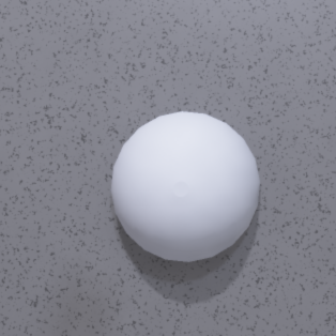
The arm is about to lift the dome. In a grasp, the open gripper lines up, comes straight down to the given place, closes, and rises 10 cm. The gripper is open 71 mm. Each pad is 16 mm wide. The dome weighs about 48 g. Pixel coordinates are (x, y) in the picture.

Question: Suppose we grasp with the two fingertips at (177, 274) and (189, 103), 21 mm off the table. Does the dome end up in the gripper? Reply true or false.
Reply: false
